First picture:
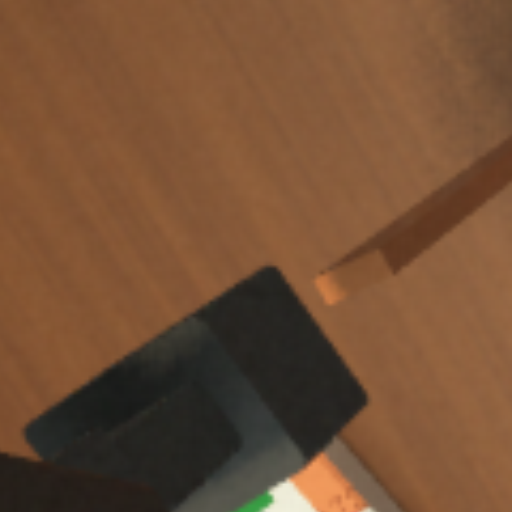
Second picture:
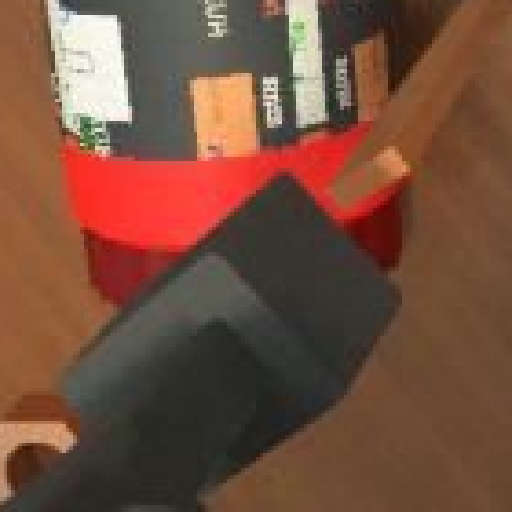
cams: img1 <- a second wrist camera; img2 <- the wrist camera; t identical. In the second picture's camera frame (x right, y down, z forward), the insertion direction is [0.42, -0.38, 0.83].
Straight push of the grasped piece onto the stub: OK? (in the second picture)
Not yet. Tilt the grasped piece's tail end 3 degrees right and 3 degrees up in the image, pivoting on its leading end. Roll it 6 degrees clockwise, as seen from its tail end. Move the grasped piece 1.2 mm right. Then push it straight on.
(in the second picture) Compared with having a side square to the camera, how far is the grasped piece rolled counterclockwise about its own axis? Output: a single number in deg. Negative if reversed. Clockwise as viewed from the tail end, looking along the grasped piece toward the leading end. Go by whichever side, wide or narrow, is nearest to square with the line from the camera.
-12
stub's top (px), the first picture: (353, 277)
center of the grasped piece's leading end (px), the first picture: (239, 384)
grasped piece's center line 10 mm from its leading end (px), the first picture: (179, 434)
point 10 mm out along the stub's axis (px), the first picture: (301, 316)
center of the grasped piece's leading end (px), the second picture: (264, 296)
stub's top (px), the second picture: (367, 180)
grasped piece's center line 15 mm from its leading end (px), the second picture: (176, 410)
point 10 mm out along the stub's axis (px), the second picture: (334, 228)
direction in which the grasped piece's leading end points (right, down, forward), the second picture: [0.46, -0.41, 0.79]
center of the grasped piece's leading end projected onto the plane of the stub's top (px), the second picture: (351, 174)
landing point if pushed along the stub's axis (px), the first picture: (367, 285)
